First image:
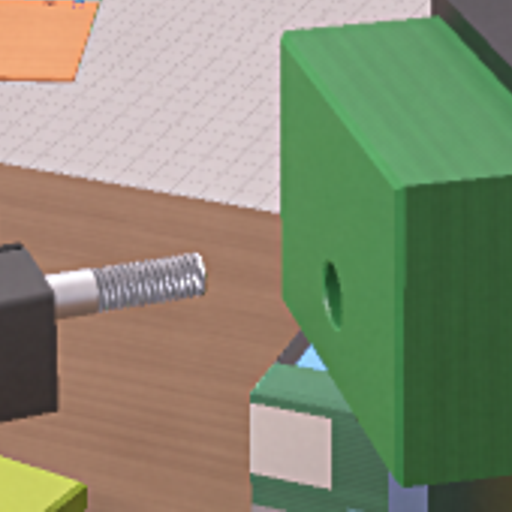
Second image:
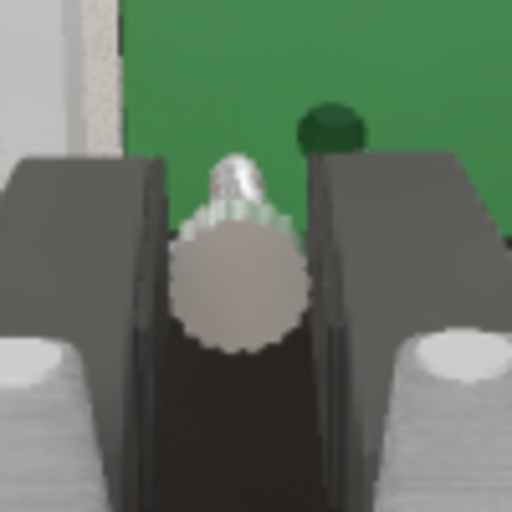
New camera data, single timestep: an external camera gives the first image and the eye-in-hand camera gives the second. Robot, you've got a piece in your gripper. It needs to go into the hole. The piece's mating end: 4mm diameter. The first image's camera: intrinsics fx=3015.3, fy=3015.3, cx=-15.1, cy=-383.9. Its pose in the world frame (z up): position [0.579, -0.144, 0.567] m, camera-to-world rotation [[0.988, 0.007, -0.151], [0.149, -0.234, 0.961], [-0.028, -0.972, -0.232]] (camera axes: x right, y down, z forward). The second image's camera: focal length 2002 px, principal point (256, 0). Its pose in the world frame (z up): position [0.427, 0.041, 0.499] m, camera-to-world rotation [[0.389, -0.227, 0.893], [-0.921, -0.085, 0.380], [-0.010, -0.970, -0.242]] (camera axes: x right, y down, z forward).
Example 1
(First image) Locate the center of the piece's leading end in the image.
(199, 274)

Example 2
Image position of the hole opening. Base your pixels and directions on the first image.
(332, 295)

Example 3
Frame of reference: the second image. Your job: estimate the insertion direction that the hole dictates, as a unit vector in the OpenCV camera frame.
[0.07, -0.24, 0.97]

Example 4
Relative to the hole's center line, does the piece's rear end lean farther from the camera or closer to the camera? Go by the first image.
closer

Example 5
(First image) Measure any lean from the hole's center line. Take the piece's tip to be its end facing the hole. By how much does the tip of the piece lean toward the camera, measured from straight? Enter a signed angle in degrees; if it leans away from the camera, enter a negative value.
-4°

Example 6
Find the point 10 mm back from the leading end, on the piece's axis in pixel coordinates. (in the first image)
(90, 291)

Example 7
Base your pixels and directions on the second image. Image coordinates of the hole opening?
(331, 138)

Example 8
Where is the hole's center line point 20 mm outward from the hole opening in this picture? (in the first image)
(105, 320)

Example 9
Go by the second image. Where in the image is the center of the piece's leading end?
(236, 180)

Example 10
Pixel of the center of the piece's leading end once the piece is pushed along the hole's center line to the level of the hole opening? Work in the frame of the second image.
(245, 139)

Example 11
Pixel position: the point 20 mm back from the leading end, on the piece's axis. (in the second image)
(238, 282)

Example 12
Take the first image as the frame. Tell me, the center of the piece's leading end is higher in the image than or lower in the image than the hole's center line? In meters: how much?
higher, 0.003 m

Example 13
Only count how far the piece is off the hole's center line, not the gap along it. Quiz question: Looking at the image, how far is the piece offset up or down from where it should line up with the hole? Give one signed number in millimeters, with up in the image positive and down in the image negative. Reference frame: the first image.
+3 mm

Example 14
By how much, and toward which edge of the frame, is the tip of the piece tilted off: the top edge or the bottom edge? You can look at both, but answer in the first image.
3° toward the top edge

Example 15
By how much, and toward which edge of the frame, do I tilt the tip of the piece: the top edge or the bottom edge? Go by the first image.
3° toward the bottom edge

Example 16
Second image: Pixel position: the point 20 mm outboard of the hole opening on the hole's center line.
(322, 226)

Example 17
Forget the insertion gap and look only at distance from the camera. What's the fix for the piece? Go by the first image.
Move it toward the camera.

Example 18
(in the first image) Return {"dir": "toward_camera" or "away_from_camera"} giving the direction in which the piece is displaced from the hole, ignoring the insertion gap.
{"dir": "away_from_camera"}

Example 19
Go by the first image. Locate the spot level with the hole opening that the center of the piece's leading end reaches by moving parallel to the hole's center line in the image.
(309, 262)

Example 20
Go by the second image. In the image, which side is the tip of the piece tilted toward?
Left

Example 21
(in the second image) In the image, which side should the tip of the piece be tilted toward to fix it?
Right
